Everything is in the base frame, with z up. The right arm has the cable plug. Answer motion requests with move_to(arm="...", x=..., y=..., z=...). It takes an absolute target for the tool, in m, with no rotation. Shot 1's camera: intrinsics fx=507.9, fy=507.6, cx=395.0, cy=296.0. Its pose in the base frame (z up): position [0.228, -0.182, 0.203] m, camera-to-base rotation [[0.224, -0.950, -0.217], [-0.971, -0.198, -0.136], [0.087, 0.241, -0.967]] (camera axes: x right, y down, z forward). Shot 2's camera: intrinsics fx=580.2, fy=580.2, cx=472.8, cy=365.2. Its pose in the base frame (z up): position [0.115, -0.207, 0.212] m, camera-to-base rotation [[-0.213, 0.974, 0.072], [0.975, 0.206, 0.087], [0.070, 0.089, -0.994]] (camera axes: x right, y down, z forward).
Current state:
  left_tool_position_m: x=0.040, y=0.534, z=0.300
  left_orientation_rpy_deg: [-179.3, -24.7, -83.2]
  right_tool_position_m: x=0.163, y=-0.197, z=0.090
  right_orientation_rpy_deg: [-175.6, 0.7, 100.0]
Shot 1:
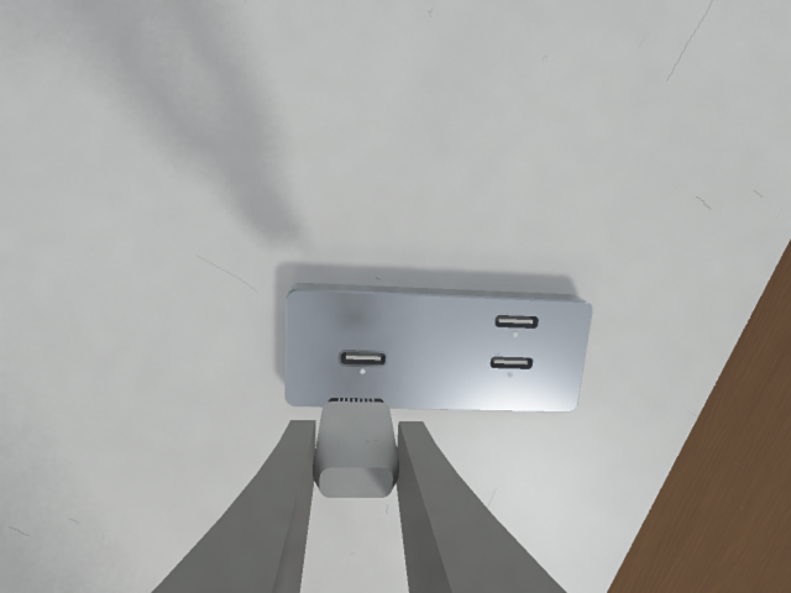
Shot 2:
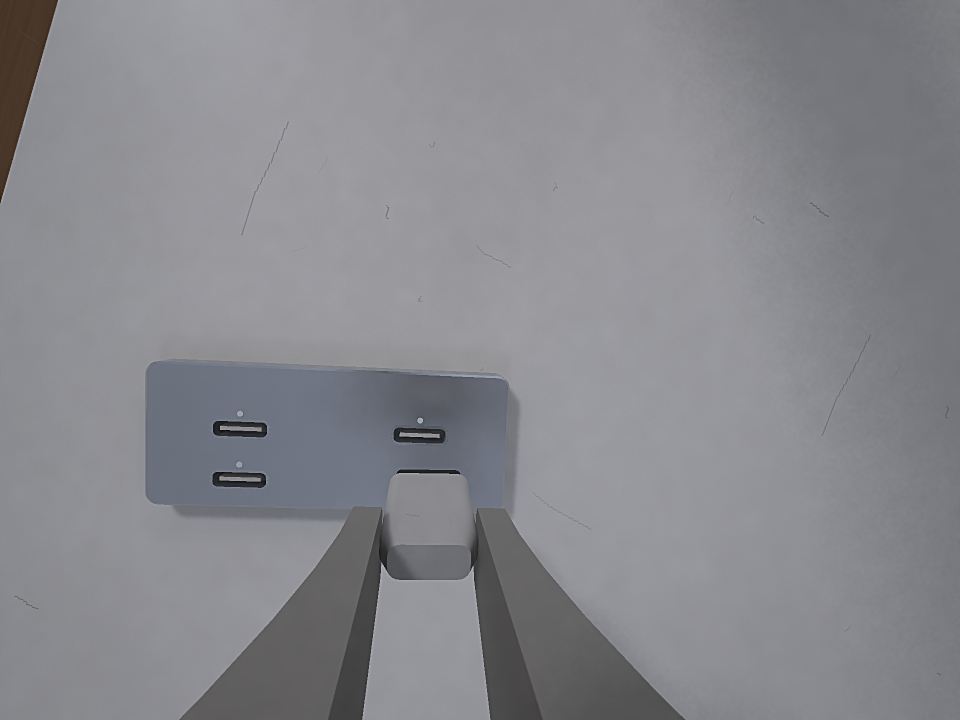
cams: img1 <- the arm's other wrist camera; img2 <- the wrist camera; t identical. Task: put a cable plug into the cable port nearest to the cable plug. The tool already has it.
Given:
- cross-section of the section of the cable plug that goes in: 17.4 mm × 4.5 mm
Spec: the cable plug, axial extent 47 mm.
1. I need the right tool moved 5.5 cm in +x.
move_to(arm="right", x=0.218, y=-0.197, z=0.090)
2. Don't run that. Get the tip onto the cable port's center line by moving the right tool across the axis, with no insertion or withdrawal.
move_to(arm="right", x=0.162, y=-0.201, z=0.090)
